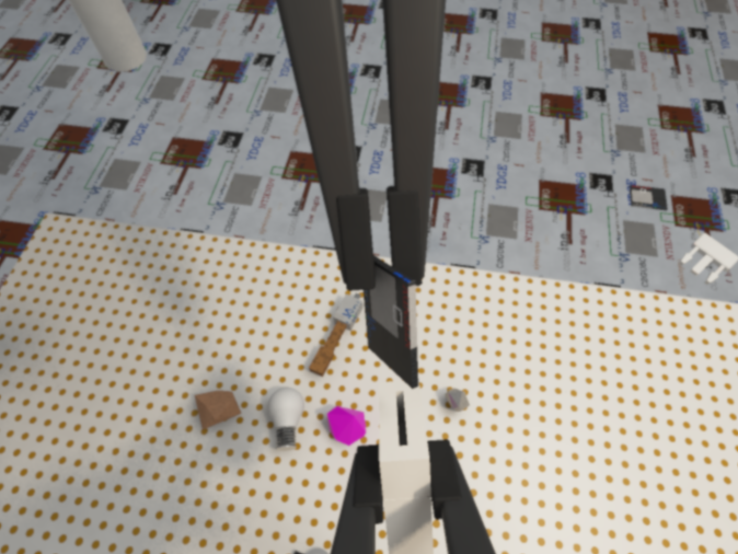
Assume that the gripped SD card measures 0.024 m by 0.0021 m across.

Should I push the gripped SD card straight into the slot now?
No. Tilt the gripped SD card's back end 2° farther from the camera, pivoting on its leading end. Roll it 30° clockwise, as seen from its back end. Move the gripped SD card 1.7 mm right and 1.7 mm closer to the camera. Then slide it straight in.

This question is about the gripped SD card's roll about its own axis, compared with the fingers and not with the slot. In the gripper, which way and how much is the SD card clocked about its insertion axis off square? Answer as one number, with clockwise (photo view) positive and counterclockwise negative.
-30°

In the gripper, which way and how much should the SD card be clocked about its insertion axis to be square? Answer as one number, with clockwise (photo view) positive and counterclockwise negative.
30°

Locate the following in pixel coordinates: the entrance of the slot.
(401, 416)

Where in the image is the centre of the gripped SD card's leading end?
(391, 366)

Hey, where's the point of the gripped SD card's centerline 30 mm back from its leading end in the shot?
(386, 271)

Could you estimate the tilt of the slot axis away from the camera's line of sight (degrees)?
50°

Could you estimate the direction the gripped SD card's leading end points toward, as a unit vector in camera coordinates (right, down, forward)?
[0.05, 0.89, 0.45]

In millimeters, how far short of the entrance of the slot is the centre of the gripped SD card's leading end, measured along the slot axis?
16.6 mm

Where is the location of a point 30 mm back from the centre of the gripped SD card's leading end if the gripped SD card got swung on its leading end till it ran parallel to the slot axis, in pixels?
(384, 270)

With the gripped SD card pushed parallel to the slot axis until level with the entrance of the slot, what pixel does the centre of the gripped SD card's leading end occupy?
(395, 413)
